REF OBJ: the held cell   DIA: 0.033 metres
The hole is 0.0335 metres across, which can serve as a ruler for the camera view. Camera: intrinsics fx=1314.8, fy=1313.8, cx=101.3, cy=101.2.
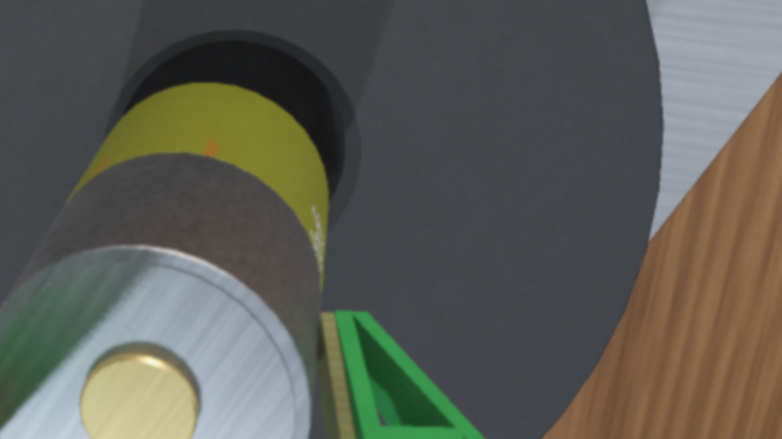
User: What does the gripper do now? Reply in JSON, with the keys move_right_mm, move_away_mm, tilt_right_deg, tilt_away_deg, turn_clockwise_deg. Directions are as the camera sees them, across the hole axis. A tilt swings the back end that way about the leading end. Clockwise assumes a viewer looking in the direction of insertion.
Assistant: {"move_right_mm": 4.0, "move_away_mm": -2.8, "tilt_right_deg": 8, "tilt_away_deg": 2, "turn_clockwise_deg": 0}
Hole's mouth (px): (231, 155)
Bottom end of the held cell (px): (209, 195)
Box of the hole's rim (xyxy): [117, 44, 347, 261]
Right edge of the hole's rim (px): (346, 138)
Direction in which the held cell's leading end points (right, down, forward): [0.19, -0.27, 0.95]
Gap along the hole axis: 7.8 mm
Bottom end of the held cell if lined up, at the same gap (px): (234, 172)
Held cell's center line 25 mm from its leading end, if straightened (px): (217, 265)
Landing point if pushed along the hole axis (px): (207, 177)
